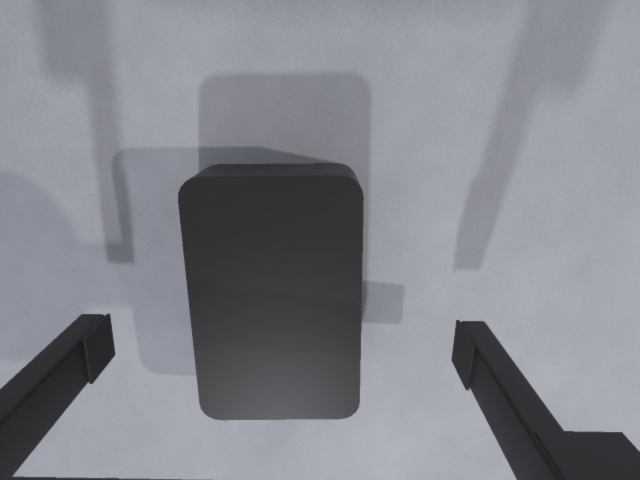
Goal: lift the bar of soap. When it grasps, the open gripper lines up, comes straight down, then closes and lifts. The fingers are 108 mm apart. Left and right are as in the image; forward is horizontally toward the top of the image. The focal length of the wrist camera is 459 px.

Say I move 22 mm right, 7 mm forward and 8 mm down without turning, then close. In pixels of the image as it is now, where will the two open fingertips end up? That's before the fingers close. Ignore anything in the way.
(185, 302) and (514, 308)

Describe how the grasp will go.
It's held firmly, and lifts cleanly.

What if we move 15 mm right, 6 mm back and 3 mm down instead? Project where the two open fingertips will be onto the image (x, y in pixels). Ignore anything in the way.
(166, 345) and (495, 351)

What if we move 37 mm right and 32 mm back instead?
(235, 418) and (553, 423)
